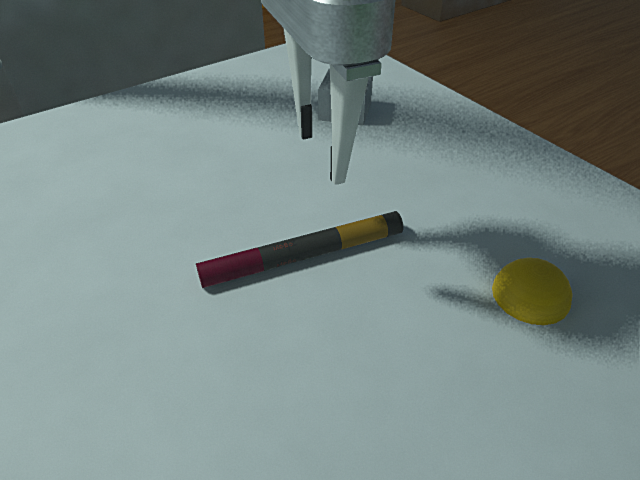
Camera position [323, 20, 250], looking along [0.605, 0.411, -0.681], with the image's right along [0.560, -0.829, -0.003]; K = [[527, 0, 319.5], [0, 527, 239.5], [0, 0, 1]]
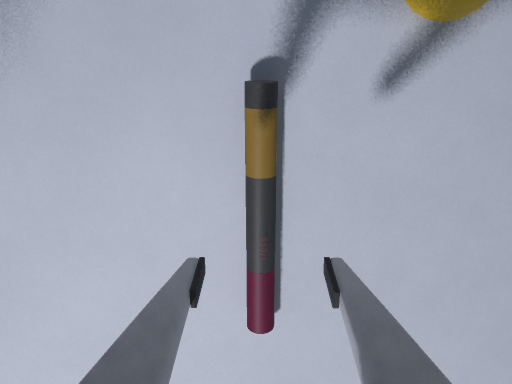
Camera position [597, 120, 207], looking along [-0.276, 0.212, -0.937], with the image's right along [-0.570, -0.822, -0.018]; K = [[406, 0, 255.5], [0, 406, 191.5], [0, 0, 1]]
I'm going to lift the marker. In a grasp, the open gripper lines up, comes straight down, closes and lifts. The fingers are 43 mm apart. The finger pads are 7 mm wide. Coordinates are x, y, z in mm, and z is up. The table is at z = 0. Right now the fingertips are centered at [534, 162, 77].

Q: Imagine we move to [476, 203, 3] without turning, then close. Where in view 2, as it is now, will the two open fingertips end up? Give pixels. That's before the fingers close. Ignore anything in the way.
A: [227, 303] and [299, 304]

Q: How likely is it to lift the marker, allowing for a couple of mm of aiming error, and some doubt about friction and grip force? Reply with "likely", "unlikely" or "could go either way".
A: likely

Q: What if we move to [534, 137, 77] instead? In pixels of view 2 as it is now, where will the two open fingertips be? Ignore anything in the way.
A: [262, 229] and [384, 229]
